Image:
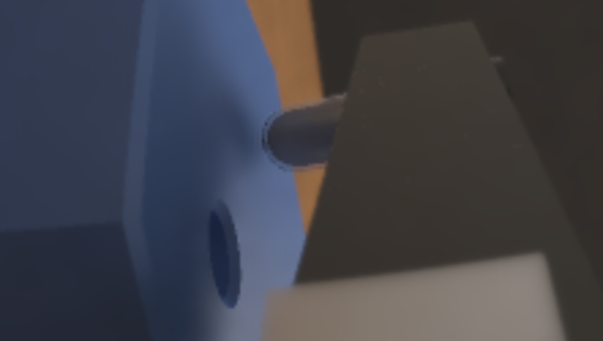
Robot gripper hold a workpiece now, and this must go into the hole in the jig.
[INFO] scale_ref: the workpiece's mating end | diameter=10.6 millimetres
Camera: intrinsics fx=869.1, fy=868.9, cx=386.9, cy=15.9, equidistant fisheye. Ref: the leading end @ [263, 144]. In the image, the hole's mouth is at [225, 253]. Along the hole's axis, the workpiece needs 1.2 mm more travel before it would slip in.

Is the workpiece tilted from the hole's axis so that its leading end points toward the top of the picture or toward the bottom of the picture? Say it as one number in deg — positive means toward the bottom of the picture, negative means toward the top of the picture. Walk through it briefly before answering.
Leading end at [263, 144]
10 mm back along its center line: [325, 133]
If it were straight, that would be at [326, 135]
The difference has a component of 2.8 px toward the top of the picture
At about 6.4 px/mm, that's 2.8 / 6.4 = 0.4 mm
Its rear end leans asin(0.4 / 10) = 2° that way, so its leading end points toward the bottom of the picture
=> 2

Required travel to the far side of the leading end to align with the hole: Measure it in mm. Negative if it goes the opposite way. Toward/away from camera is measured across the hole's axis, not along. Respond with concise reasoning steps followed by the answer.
Leading end at [263, 144], hole at [225, 253]
Gap along the axis ≈ 1.2 mm
Pushed straight in, it lands at [256, 145]
Its miss has a component of 43.9 px to the far side
Scale that way ≈ 1.69 px/mm
Offset = 43.9 / 1.69 = 26.0 mm
=> -26.0

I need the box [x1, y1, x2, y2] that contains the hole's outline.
[211, 208, 238, 299]
